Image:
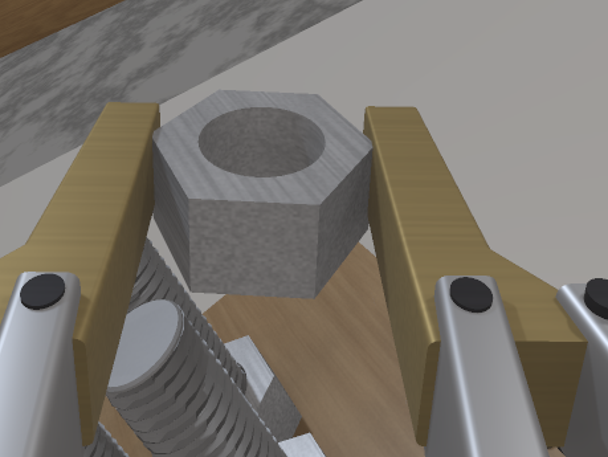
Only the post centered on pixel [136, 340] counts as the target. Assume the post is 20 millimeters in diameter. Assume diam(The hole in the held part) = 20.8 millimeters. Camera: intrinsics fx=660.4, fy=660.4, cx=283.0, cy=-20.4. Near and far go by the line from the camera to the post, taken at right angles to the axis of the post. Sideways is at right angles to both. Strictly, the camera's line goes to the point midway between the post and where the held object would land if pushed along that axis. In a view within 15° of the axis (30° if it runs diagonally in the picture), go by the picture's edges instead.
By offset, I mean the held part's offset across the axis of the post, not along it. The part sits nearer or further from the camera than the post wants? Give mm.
Nearer, 20.2 mm.
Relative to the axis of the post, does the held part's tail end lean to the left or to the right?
Right
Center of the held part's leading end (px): [260, 224]
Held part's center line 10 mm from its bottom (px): [261, 175]
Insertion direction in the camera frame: [0.45, 0.84, 0.30]
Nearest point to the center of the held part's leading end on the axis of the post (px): [93, 284]
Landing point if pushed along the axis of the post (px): [299, 287]
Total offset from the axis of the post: 34.9 mm
